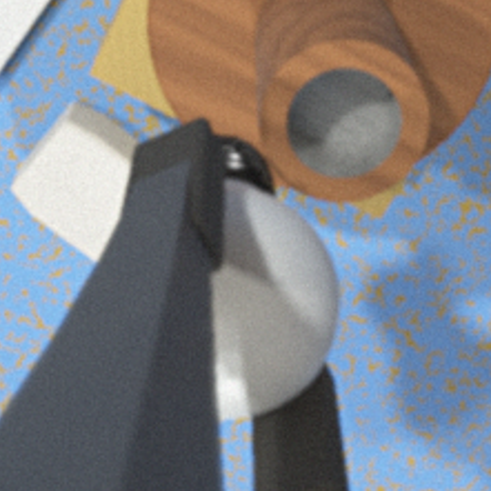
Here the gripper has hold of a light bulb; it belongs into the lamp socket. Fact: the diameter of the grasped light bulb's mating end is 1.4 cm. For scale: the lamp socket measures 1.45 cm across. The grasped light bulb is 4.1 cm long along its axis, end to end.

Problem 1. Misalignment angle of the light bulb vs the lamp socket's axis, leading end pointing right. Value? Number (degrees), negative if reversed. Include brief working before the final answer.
Leading end at (219, 182)
30 mm back along its center line: (224, 305)
If it were straight, that would be at (215, 288)
The difference has a component of 7.7 px right
At about 9.58 px/mm, that's 7.7 / 9.58 = 0.8 mm
Its tail end leans asin(0.8 / 30) = 2° that way, so its leading end points left
Final answer: -2
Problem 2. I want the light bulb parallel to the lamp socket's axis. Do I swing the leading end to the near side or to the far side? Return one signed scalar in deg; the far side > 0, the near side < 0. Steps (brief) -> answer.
Leading end at (219, 182)
30 mm back along its center line: (224, 305)
If it were straight, that would be at (215, 288)
The difference has a component of 18.4 px to the far side
At about 8.6 px/mm, that's 18.4 / 8.6 = 2.1 mm
Its tail end leans asin(2.1 / 30) = 4° that way, so its leading end points to the near side
Final answer: 4
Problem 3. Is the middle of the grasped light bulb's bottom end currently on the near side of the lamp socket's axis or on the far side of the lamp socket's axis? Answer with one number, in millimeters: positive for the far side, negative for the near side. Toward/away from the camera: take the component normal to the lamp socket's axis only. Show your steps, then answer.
Leading end at (219, 182), lamp socket at (343, 123)
Gap along the axis ≈ 2.9 mm
Pushed straight in, it lands at (219, 174)
Its miss has a component of 38.7 px to the far side
Scale that way ≈ 7.48 px/mm
Offset = 38.7 / 7.48 = 5.2 mm
Final answer: 5.2
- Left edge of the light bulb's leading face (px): (166, 187)
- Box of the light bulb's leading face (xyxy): [165, 133, 272, 229]
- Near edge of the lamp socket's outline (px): (340, 67)
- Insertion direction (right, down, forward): [0.00, -0.43, 0.90]
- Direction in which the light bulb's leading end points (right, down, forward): [-0.03, -0.49, 0.87]
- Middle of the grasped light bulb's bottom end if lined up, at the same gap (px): (345, 131)
